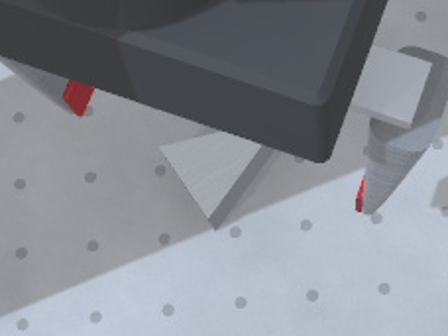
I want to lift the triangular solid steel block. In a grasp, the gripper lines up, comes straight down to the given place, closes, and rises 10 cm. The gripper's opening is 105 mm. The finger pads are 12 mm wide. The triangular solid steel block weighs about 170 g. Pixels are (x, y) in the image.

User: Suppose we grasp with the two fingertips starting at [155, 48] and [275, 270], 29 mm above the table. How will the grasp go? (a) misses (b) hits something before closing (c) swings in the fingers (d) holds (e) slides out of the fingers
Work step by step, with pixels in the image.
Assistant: Way in: clear.
Between the pads: nothing. They close 4 mm short of it.
Answer: a
